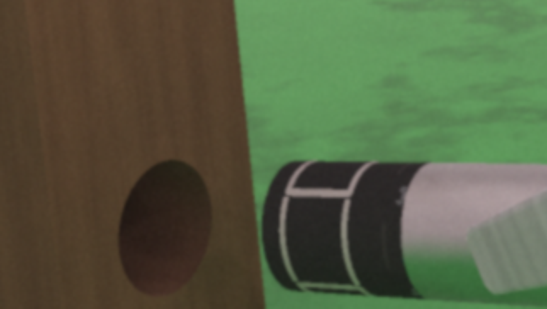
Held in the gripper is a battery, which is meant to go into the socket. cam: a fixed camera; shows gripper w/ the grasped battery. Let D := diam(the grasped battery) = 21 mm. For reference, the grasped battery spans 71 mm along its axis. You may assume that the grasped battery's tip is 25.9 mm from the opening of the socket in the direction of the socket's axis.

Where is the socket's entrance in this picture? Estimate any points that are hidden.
(166, 228)

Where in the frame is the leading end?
(294, 225)

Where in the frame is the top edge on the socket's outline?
(179, 160)

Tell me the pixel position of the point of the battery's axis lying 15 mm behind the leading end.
(375, 228)

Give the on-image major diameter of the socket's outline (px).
139

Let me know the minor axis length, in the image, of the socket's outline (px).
91

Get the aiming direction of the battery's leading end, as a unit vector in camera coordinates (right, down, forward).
[-0.82, 0.07, 0.57]

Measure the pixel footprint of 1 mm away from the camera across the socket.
3.9

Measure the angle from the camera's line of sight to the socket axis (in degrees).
48

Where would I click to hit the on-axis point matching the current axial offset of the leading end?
(282, 252)

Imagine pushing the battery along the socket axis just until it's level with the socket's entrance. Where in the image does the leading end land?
(178, 202)

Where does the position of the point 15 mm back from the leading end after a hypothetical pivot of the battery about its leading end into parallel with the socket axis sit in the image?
(368, 240)

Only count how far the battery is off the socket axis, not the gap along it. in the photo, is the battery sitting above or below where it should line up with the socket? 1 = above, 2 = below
1

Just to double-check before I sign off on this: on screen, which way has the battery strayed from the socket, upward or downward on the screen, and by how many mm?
Upward, 5 mm

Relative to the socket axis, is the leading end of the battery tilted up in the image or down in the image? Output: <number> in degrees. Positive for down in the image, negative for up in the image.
8

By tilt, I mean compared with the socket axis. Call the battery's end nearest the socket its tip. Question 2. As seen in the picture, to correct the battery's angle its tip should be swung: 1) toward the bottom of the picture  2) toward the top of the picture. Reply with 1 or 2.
2

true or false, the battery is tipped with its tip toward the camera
true

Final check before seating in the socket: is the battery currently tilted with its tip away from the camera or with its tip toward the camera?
It is tilted with its tip 6° toward the camera.

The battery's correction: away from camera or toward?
Toward the camera.

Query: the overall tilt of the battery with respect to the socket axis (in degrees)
9
